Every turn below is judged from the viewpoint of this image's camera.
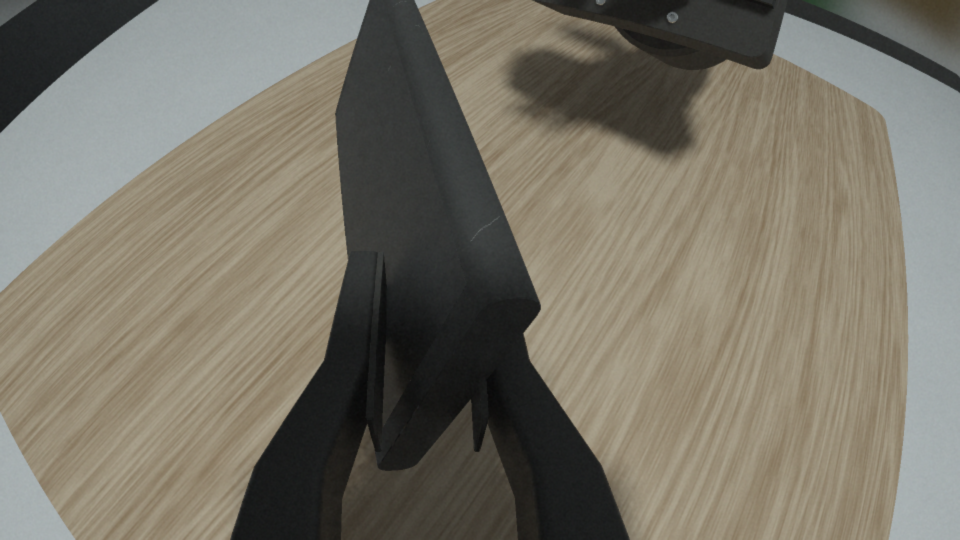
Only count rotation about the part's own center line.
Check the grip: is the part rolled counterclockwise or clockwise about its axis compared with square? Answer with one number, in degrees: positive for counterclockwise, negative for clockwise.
-18
